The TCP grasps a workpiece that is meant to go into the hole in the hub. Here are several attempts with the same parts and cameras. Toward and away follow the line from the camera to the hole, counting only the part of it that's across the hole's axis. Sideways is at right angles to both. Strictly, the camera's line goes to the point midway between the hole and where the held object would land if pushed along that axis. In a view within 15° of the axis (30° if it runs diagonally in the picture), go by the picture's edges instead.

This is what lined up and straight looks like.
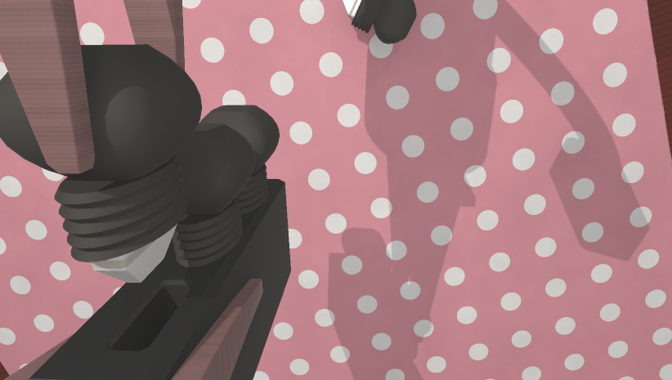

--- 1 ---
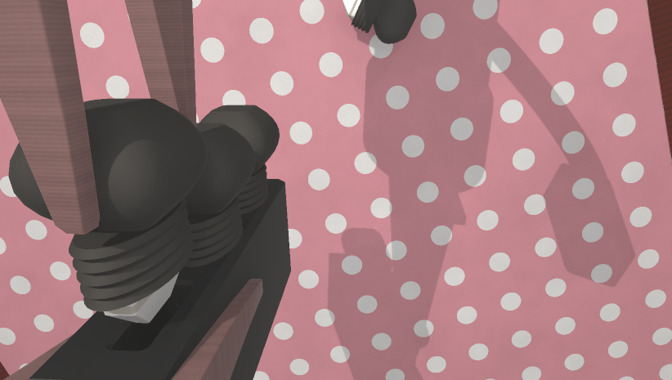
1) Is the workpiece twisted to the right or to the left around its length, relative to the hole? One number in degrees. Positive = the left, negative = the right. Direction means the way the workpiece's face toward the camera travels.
0

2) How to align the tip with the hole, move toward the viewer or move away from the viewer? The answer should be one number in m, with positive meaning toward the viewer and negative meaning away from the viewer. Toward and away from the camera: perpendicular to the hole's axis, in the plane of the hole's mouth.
+0.0003
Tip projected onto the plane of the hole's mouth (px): (154, 310)

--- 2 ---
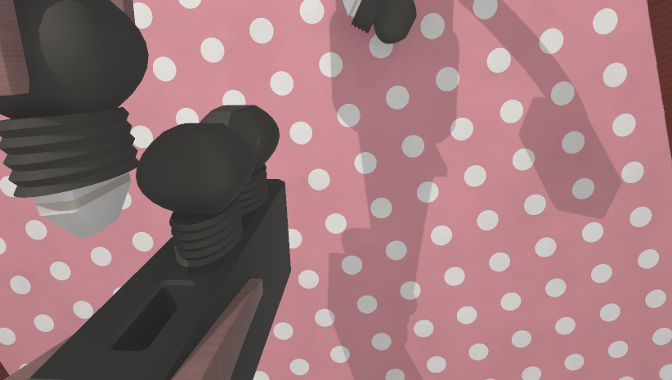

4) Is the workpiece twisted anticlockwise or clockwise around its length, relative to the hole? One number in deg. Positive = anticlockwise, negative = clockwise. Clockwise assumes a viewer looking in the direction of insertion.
+8
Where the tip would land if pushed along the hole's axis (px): (122, 314)

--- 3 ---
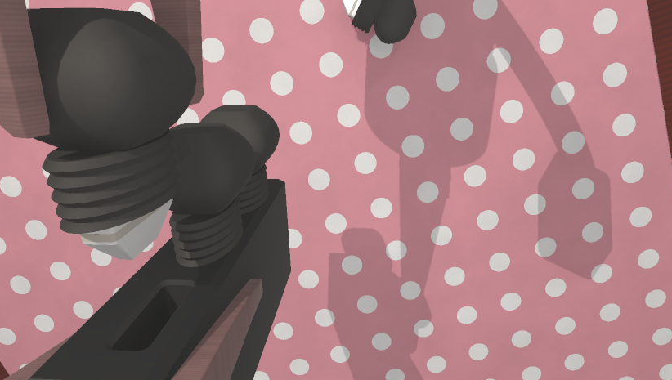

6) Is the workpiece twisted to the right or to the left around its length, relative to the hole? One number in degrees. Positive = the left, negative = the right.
+1

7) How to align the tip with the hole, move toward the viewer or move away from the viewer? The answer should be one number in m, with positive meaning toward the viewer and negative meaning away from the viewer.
+0.0002
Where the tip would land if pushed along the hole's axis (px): (153, 310)

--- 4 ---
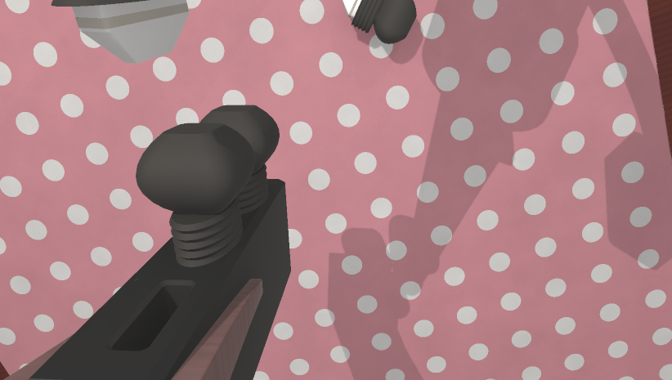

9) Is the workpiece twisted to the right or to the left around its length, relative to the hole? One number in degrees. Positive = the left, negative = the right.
+15

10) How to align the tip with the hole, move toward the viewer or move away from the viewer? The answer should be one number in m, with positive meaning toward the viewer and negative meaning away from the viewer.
+0.0071
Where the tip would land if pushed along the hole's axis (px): (190, 285)

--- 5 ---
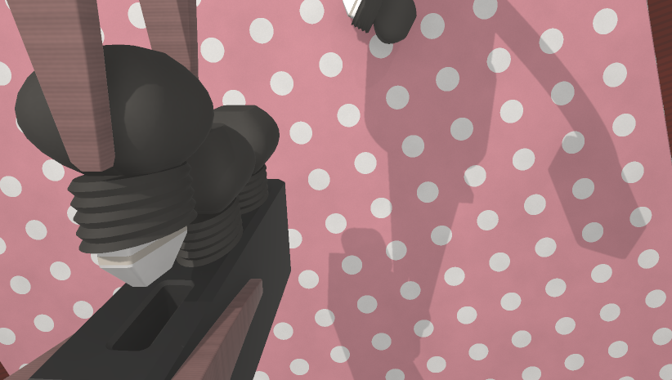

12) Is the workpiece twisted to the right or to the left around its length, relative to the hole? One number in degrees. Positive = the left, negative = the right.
+1

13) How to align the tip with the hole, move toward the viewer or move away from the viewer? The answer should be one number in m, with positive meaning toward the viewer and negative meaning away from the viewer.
-0.0028
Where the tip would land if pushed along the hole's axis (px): (161, 315)

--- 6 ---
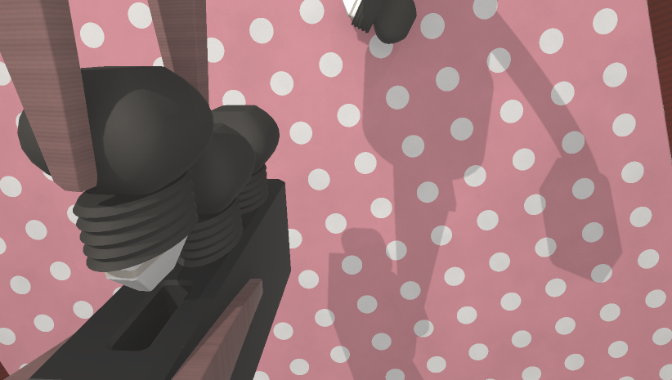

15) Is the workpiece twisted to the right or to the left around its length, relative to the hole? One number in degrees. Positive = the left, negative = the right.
+3

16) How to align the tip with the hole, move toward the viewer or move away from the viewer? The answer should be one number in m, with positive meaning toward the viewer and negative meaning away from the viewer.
+0.0024
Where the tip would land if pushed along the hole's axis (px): (162, 303)

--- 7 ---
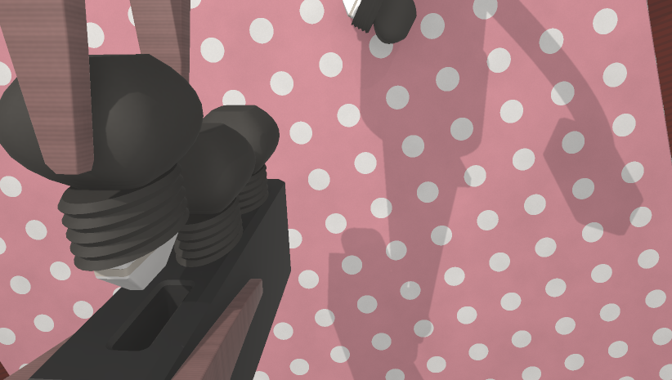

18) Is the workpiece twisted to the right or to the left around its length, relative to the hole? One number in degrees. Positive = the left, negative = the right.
0

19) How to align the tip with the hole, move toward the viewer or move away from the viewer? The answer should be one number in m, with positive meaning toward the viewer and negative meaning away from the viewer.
-0.0001
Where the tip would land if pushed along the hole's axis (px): (156, 310)
